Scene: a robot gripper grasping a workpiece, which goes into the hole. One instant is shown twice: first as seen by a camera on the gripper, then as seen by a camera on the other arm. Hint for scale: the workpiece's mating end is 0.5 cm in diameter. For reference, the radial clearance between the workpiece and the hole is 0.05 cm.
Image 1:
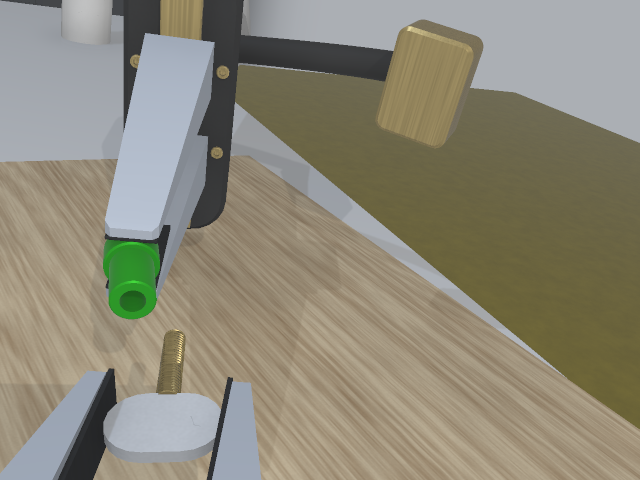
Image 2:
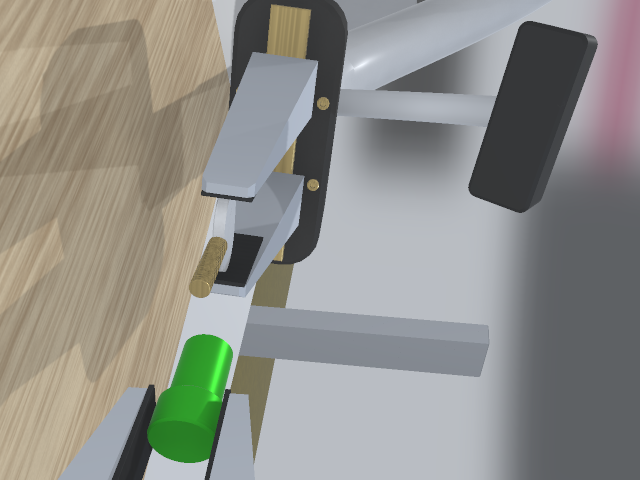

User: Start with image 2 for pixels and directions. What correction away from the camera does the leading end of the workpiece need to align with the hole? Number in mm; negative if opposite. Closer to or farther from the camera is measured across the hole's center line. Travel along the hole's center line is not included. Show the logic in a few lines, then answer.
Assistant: Image 2: tip at (199, 289), hole at (208, 350)
Image 1: tip at (175, 337), hole at (132, 301)
Let g be the gap along the axis, d the offset away from image 2's camera, and s the offset to the right in image 2
s ≈ -6.0 mm
In image 2 it looks 12.4 mm out along the axis: 0.74 g - 0.67 d - 0.02 s = 12.4
In image 1 it looks 9.0 mm across the axis (right is positive): -0.97 d - 0.24 s = 9.0
Solving: g = 9.5 mm, d = -7.8 mm
=> 7.8
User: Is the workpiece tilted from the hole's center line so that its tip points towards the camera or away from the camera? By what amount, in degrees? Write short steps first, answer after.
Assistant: Tip at (199, 289)
30 mm back along its center line: (225, 226)
If it were straight, that would be at (225, 213)
The difference has a component of 12.1 px away from the camera
At about 3.08 px/mm, that's 12.1 / 3.08 = 3.9 mm
Its tail end leans asin(3.9 / 30) = 7° that way, so its tip points towards the camera
=> 7° towards
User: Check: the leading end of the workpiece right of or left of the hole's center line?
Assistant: Left
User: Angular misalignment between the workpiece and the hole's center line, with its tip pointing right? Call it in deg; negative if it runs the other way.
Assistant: -2
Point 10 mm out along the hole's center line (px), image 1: (133, 326)
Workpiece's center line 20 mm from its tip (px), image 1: (167, 398)
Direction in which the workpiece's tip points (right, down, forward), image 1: [-0.12, -0.49, 0.86]
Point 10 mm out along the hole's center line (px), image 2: (217, 319)
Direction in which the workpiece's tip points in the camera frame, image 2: [-0.06, 0.49, -0.87]
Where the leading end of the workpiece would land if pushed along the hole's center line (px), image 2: (189, 318)
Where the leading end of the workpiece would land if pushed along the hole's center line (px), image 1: (172, 313)
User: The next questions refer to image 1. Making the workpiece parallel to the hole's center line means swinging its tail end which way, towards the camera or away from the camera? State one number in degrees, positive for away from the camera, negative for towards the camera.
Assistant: 1
